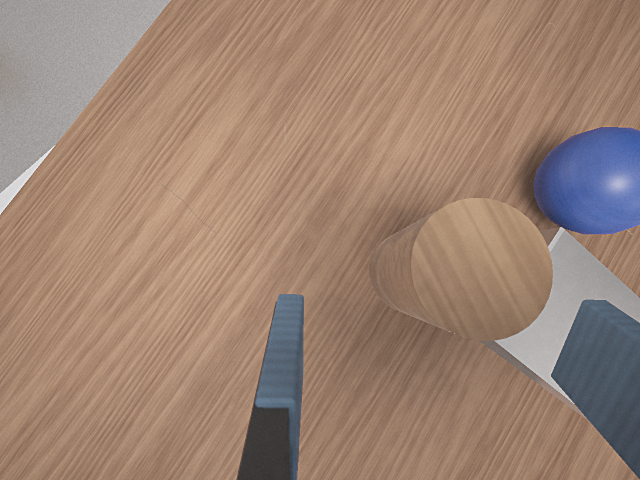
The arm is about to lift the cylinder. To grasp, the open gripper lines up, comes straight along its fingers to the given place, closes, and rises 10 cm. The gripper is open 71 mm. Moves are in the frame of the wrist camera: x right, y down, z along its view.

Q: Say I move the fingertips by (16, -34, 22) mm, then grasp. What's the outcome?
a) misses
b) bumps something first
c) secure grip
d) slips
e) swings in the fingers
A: c
